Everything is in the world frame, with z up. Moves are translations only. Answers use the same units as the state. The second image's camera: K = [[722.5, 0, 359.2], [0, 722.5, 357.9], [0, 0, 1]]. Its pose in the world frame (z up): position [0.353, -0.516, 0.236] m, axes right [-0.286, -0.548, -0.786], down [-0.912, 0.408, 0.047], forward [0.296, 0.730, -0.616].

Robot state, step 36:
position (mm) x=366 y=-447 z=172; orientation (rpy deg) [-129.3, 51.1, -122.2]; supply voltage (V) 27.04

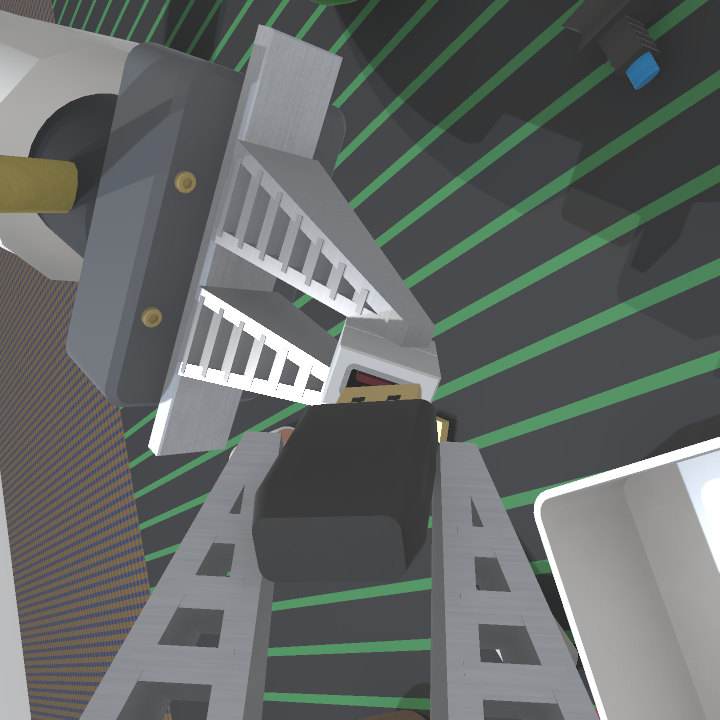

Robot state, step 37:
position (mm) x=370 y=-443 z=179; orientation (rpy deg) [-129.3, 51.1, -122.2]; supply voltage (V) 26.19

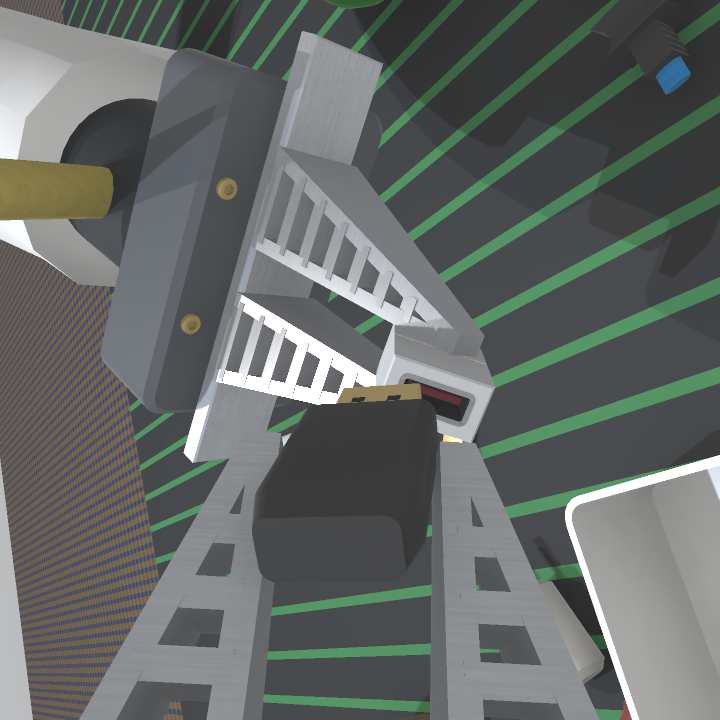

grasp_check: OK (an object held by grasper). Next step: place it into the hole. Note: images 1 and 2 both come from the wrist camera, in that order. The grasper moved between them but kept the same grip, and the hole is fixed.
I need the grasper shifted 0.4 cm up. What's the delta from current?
x=0 y=0 z=4
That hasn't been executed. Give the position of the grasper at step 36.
x=366 y=-447 z=172
